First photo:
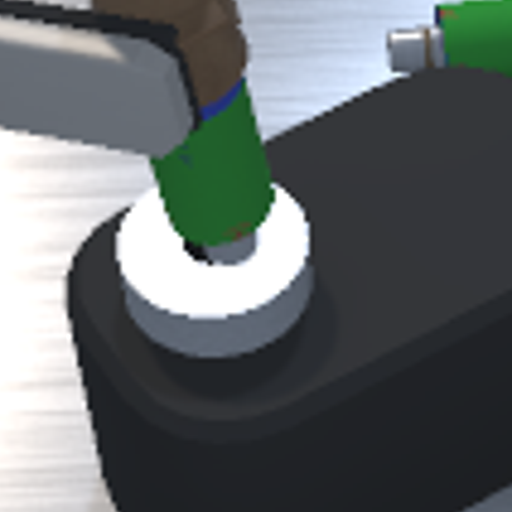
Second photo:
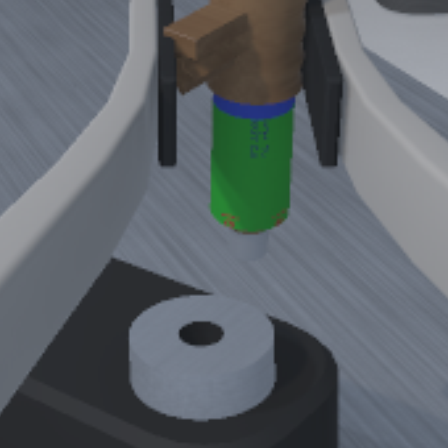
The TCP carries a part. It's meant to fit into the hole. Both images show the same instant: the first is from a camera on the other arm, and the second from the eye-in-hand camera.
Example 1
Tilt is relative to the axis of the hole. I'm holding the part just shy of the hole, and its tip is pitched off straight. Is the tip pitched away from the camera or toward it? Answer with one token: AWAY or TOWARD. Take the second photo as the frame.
AWAY

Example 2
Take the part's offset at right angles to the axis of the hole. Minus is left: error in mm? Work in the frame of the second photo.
6.2 mm

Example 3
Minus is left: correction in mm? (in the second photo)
-6.2 mm

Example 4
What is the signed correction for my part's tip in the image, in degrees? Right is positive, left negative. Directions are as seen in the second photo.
3°

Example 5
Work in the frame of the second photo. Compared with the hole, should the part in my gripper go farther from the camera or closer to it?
It should go closer to the camera.
